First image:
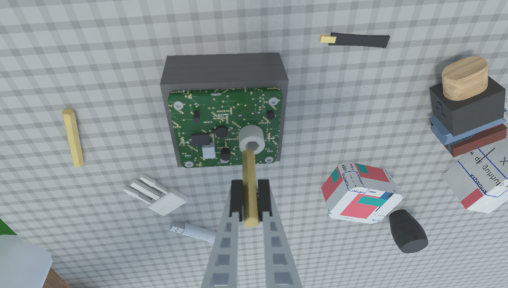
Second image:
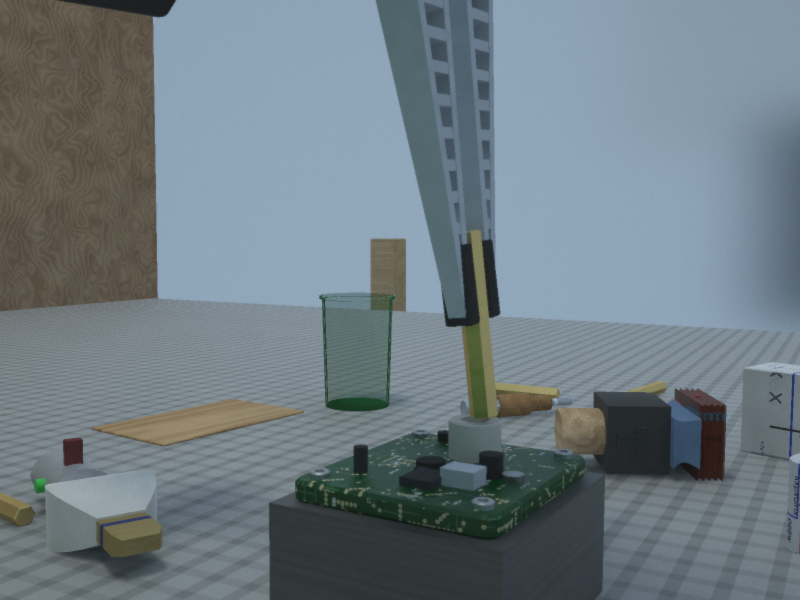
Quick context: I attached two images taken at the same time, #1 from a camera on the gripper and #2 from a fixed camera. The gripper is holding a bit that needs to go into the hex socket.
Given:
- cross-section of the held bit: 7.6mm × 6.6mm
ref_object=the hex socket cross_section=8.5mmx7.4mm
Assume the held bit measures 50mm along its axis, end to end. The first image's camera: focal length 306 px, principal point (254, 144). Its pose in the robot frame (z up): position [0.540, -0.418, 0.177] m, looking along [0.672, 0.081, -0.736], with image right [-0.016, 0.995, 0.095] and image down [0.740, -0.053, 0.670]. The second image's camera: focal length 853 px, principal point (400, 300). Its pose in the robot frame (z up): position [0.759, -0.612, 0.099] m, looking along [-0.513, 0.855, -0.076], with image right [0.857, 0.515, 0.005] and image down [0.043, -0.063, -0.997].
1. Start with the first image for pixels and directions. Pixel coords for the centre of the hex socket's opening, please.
(252, 146)

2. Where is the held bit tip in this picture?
(248, 153)

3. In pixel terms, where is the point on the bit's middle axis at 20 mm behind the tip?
(249, 177)

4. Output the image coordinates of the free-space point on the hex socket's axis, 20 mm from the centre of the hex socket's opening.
(255, 172)

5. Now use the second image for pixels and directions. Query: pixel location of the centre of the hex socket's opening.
(475, 419)

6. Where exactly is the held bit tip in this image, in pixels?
(484, 417)

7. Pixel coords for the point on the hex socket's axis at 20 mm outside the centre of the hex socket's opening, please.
(476, 346)

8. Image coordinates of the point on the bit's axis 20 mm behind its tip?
(477, 343)

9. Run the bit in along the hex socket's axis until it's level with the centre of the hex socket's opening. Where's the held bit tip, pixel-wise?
(484, 422)

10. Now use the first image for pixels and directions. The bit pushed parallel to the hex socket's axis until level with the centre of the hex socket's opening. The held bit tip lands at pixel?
(248, 151)

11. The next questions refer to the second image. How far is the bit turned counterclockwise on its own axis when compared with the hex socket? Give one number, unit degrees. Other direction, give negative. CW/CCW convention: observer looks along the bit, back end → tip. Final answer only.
-17

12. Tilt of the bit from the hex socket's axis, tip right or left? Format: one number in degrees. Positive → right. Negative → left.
+6

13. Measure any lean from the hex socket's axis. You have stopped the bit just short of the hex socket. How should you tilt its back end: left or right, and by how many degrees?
Right, 6°

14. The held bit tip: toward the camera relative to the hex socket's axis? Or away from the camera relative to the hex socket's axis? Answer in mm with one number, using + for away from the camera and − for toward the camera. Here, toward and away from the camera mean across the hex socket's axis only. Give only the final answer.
-4

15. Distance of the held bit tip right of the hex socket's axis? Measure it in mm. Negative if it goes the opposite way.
+2

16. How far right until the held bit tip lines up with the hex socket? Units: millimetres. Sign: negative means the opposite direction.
-2
